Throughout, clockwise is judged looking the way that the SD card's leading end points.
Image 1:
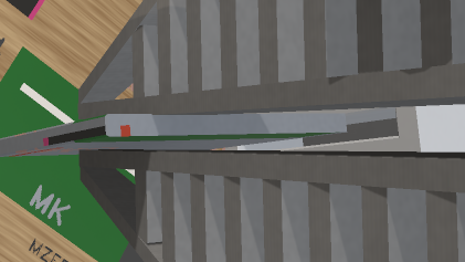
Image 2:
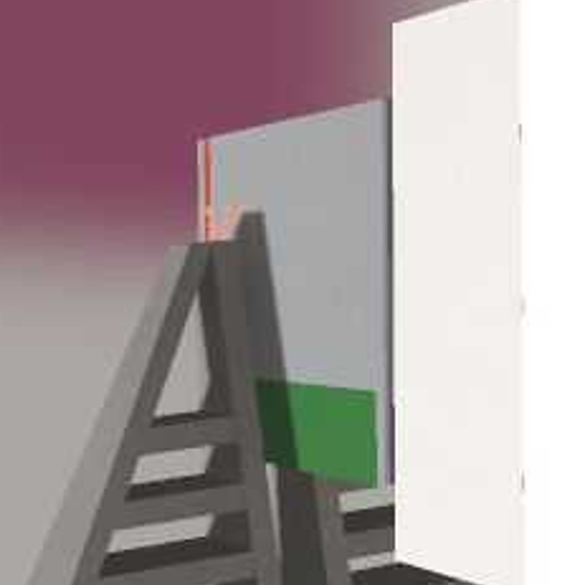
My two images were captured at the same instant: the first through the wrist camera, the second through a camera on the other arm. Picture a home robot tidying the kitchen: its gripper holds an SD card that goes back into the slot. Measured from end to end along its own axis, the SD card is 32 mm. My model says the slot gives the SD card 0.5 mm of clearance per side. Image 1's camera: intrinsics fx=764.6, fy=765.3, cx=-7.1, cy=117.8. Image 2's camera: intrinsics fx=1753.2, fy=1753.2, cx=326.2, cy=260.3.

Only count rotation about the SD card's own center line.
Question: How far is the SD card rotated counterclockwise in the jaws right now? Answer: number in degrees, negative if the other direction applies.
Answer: +5
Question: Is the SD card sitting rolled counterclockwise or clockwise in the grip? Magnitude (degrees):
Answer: 5° counterclockwise
